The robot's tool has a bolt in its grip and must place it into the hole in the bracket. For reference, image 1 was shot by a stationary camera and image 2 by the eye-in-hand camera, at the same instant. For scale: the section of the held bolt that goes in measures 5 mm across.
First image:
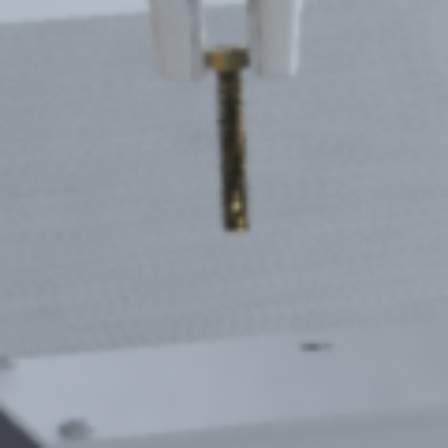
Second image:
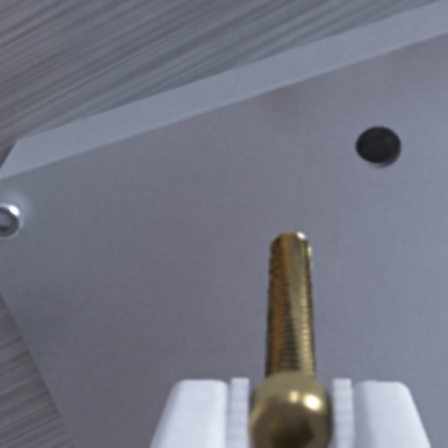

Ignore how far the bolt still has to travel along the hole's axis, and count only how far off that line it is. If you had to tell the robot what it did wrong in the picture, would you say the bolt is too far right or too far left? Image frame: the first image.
I'd say it's too far left.
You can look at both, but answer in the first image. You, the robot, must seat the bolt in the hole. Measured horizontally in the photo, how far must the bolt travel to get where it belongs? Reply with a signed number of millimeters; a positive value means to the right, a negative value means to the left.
+12.4 mm
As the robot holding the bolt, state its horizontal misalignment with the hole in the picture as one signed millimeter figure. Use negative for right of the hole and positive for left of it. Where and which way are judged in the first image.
+12.4 mm
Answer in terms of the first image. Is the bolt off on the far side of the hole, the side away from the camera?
No
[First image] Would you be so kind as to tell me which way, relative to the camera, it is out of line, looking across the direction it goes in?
Toward the camera
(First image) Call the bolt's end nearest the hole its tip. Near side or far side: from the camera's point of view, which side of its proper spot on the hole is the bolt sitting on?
Near side
